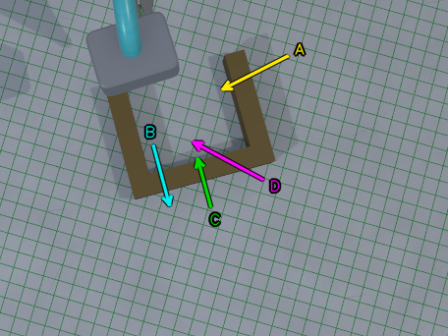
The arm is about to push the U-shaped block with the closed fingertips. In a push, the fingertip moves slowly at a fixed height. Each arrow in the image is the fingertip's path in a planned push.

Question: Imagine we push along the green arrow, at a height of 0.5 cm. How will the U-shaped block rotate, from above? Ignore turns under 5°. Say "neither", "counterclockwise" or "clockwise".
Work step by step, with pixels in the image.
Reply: The push goes from [210, 206] to [197, 159].
In the image, it goes mostly up.
The center of mass is at [193, 139].
The push's line passes through the center of mass.
Pushing up, through the center of mass, slides it with almost no turn.
Answer: neither
